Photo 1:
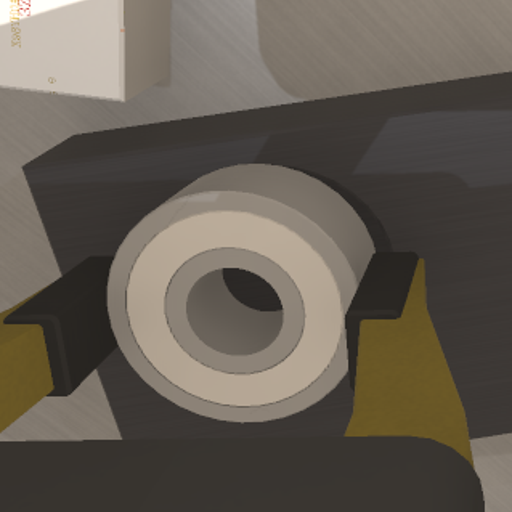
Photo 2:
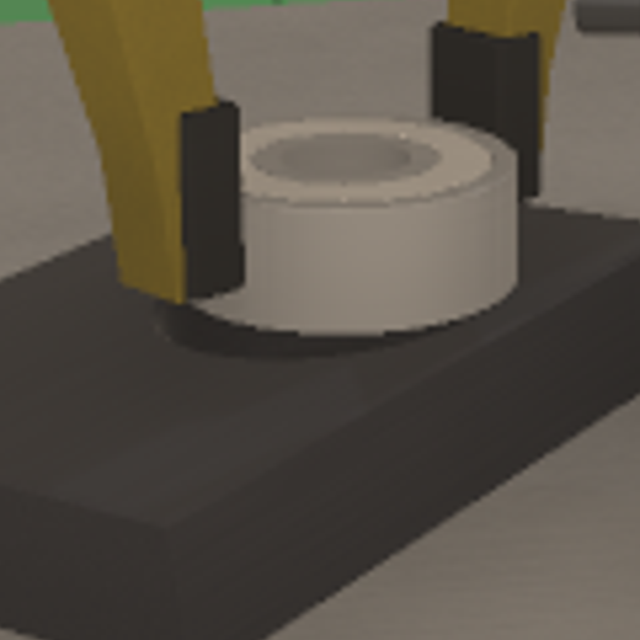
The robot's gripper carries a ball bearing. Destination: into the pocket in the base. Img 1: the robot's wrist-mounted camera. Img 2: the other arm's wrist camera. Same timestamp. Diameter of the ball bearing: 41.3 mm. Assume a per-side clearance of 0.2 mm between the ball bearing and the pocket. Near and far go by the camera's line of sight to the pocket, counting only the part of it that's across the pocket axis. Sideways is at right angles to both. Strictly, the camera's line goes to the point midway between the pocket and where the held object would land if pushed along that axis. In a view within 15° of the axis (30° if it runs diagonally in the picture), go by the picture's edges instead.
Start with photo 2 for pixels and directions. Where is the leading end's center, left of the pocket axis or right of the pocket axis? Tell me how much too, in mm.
right, 2.4 mm

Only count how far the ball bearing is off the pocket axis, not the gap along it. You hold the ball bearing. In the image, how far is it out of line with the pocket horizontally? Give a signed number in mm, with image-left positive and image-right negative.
-2.4 mm

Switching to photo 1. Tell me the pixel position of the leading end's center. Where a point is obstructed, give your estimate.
[265, 272]

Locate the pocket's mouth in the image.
[278, 274]

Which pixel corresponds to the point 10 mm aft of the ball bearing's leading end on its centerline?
[245, 298]

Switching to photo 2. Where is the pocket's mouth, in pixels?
[330, 292]

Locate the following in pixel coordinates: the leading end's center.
[348, 274]

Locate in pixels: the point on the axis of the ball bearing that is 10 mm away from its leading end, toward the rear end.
[346, 195]

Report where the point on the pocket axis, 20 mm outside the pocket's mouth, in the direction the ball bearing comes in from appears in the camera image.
[310, 135]

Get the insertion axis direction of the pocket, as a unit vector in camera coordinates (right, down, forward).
[0.06, 0.92, 0.38]

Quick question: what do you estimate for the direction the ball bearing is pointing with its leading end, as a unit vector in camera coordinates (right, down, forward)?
[-0.03, 0.93, 0.37]

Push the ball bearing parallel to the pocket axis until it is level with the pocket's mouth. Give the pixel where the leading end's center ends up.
[350, 290]

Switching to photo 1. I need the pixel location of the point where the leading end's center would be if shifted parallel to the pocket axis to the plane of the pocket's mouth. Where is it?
[268, 266]
